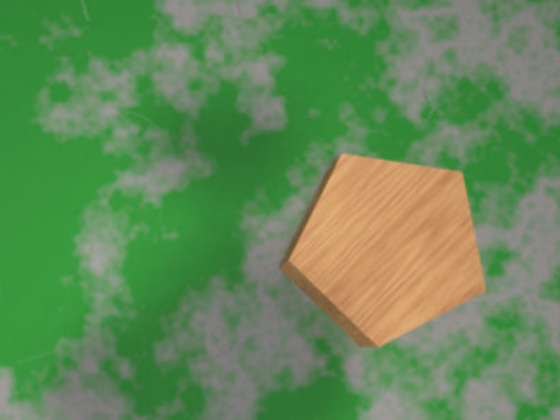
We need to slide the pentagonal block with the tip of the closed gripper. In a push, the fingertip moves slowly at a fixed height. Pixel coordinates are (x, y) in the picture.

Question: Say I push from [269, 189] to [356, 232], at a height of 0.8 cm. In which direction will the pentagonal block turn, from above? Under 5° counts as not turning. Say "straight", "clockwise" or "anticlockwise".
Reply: straight
